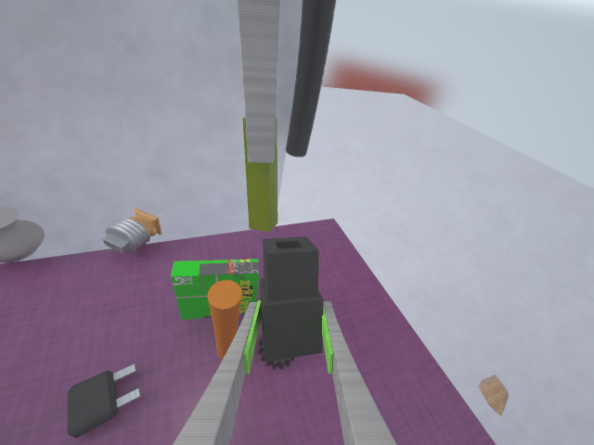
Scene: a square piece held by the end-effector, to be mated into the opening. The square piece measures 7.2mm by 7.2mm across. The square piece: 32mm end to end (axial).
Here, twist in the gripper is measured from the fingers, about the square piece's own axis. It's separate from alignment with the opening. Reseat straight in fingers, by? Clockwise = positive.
-25.6°

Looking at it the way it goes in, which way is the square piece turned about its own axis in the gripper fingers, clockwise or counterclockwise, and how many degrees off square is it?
25.6° clockwise

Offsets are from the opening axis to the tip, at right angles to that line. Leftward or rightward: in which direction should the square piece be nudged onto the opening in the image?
Rightward

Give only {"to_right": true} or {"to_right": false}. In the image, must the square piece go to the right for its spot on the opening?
{"to_right": true}

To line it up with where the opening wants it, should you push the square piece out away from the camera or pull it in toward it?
Push out

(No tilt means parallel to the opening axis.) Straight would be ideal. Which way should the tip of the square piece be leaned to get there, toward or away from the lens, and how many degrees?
Toward the lens, 11.1°

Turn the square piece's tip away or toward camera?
toward

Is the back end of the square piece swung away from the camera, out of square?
No

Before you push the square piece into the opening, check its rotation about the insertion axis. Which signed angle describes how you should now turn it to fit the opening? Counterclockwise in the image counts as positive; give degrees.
+28.6°

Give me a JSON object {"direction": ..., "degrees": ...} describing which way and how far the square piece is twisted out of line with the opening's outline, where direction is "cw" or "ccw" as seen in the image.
{"direction": "cw", "degrees": 28.6}

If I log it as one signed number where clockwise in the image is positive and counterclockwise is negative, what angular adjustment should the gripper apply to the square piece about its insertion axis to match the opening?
-28.6°
